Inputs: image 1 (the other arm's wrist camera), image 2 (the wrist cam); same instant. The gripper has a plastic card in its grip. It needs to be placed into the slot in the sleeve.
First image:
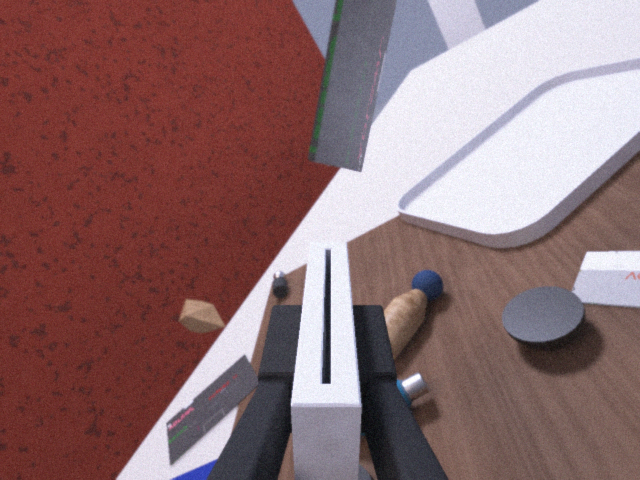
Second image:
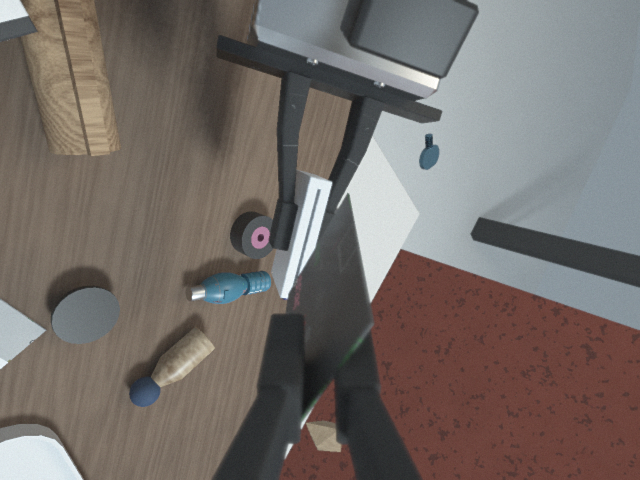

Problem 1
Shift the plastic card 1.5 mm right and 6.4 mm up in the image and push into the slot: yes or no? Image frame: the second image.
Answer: No. That move goes the wrong way. Tilt the plastic card's rear end 13.8° right and 9.7° up in the image, pivoting on its tip. Roll it 11.9° counterclockwise, as seen from its rear end. Shift the plastic card 1.5 mm right and 6.4 mm down in the image. Then slide it straight in.

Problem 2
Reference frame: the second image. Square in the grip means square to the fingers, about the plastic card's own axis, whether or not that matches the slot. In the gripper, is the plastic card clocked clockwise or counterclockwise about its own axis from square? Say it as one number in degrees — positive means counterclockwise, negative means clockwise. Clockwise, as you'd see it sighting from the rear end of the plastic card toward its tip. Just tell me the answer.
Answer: -27.5
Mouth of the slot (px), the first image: [327, 297]
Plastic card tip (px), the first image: [344, 168]
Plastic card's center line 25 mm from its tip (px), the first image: [372, 24]
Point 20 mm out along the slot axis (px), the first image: [327, 217]
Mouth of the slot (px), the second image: [305, 241]
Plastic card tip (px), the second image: [317, 246]
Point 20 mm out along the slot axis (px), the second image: [314, 252]
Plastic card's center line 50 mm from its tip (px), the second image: [314, 315]
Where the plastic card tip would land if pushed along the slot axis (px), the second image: [302, 229]
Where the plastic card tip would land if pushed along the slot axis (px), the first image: [341, 311]

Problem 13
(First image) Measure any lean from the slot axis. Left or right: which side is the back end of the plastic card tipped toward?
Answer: Right

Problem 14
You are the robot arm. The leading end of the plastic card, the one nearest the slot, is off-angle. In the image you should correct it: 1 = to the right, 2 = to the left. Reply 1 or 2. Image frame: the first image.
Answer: 1
